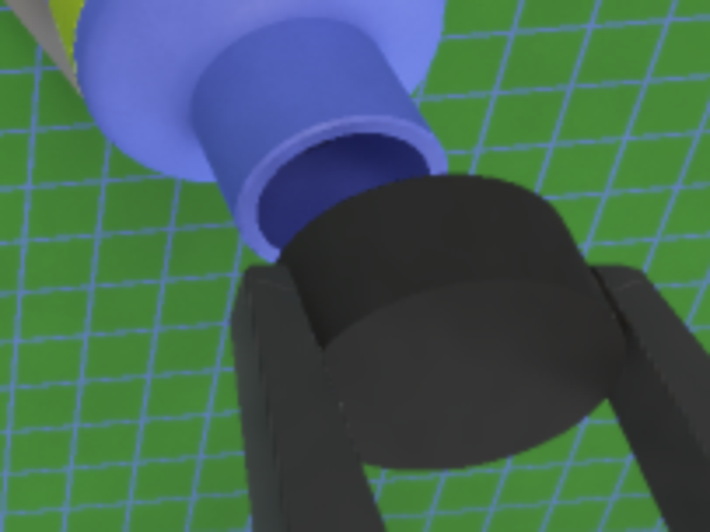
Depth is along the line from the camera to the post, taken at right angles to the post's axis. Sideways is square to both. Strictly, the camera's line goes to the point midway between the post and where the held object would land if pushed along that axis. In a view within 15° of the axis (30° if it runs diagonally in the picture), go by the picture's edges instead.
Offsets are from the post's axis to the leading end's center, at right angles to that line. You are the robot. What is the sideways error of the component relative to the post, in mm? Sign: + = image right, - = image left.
+2.5 mm
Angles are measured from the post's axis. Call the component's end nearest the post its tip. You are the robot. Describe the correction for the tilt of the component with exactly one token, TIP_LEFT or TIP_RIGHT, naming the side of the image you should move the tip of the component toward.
TIP_LEFT
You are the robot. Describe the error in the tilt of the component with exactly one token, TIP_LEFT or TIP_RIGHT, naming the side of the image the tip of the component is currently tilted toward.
TIP_RIGHT
